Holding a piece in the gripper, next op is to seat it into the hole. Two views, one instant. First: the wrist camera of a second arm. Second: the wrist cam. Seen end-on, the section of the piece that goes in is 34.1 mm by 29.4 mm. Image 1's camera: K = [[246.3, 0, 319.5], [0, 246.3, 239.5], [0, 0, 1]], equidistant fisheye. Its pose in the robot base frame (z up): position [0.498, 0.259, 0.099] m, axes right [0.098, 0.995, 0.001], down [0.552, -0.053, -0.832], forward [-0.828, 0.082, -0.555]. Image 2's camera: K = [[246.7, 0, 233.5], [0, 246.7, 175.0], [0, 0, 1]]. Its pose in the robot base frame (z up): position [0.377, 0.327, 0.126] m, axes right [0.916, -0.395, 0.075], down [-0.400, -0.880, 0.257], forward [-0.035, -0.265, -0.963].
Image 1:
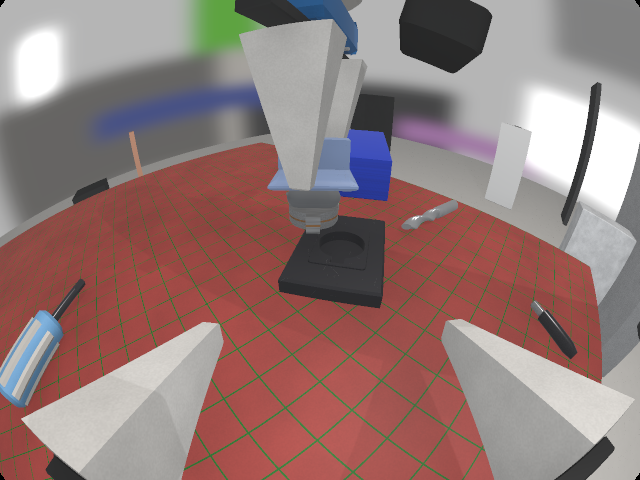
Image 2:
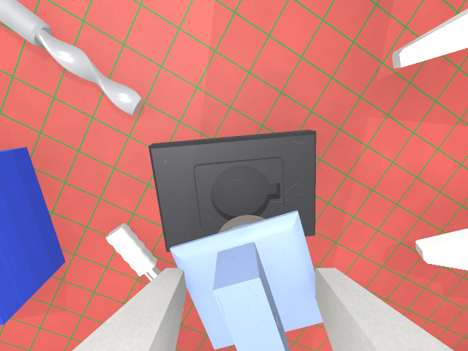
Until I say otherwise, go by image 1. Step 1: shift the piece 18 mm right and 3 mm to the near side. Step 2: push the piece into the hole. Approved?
No. Swing the piece's back end 4 degrees to the near side, pivoting on its leading end. Turn it 13 degrees clockwise, as seen from its back end. Then make that move, and guide it straight in.
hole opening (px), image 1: (341, 243)
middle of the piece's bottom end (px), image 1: (313, 219)
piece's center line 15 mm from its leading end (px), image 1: (313, 196)
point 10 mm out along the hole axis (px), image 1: (342, 230)
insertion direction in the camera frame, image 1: [0.00, 0.83, 0.55]
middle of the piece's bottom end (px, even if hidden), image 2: (248, 243)
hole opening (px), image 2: (241, 194)
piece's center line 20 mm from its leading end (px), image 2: (251, 272)
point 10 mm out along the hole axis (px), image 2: (243, 201)
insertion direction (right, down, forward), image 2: [-0.08, -0.26, 0.96]
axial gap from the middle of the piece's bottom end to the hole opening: 15 mm
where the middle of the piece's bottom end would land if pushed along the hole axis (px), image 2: (244, 227)
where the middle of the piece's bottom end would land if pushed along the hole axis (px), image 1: (313, 240)
